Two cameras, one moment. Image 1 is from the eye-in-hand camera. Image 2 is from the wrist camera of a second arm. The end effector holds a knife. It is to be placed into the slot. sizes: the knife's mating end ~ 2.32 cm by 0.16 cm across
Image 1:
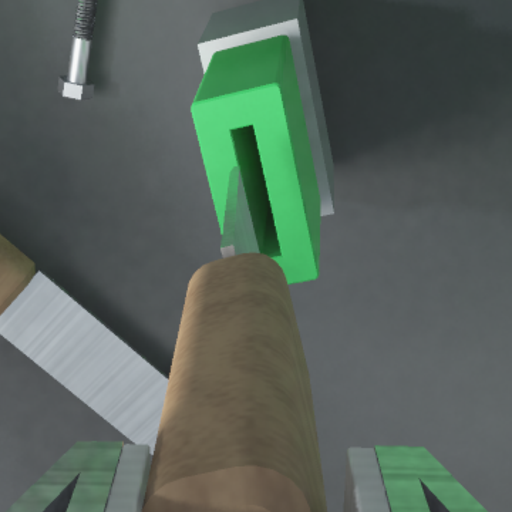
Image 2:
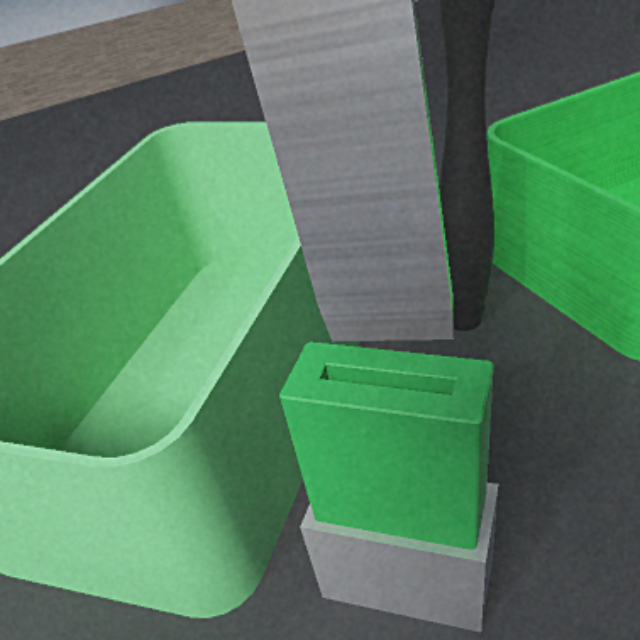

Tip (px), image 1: (250, 226)
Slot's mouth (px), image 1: (257, 194)
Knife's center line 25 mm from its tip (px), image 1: (250, 261)
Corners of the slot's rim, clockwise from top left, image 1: (230, 130), (253, 124), (281, 256), (260, 260)
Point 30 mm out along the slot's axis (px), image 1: (246, 256)
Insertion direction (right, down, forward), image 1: [0.15, -0.53, 0.84]
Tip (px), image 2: (391, 339)
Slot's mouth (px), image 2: (386, 378)
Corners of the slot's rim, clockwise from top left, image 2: (325, 363), (455, 378), (451, 393), (319, 377)
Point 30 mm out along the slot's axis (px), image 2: (370, 237)
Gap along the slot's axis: 10.6 mm
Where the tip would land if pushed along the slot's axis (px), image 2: (395, 382)
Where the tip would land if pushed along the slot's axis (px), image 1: (254, 206)
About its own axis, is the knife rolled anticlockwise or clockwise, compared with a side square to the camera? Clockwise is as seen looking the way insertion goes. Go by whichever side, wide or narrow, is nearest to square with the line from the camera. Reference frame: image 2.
Clockwise
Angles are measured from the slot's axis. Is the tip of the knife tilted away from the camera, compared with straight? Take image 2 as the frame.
No
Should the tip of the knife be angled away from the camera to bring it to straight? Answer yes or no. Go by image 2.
yes
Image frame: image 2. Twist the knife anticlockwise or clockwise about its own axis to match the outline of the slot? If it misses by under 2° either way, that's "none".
none
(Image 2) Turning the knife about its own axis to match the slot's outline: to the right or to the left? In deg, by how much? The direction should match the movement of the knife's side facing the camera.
Left, 1°
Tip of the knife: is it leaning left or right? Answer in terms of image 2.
Right.
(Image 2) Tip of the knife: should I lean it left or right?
Left.
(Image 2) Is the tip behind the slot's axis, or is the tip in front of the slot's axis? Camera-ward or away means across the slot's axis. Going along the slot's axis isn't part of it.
In front
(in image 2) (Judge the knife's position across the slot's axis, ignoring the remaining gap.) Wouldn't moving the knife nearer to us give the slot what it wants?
No
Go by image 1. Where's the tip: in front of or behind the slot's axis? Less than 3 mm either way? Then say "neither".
neither
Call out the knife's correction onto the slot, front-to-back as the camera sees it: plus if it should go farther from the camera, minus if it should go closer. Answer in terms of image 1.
-2.3 mm
